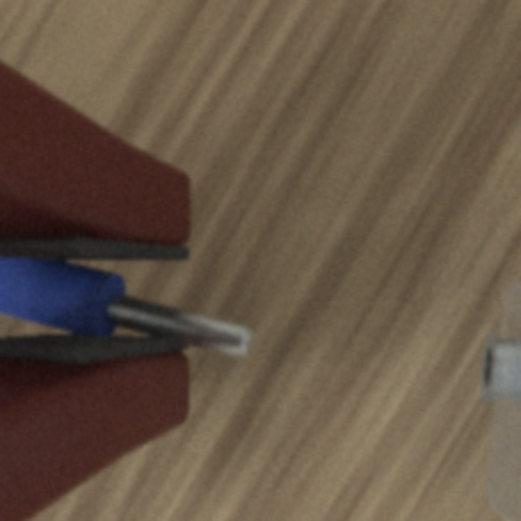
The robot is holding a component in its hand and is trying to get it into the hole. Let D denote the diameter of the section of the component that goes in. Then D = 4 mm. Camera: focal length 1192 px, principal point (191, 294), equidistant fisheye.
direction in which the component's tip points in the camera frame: [0.91, 0.22, -0.35]
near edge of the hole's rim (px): (492, 367)
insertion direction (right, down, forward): [0.99, 0.08, -0.07]
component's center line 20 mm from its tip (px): (95, 303)
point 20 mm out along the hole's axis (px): (314, 353)
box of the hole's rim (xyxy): [484, 348, 492, 386]
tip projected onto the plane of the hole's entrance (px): (488, 362)
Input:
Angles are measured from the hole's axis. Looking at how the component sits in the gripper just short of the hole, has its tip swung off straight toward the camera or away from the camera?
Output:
Its tip has swung 16° toward the camera.
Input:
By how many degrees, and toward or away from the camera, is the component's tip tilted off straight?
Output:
16 degrees, toward the camera.
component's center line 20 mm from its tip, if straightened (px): (76, 329)
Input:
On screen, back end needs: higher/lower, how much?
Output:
Lower, 9°
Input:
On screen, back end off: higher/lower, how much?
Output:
Higher, 9°
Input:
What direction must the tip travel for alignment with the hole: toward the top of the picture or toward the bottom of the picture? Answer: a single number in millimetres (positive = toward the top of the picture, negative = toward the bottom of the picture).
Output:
-0.5
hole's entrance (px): (488, 367)
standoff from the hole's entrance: 27.2 mm
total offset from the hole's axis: 0.5 mm
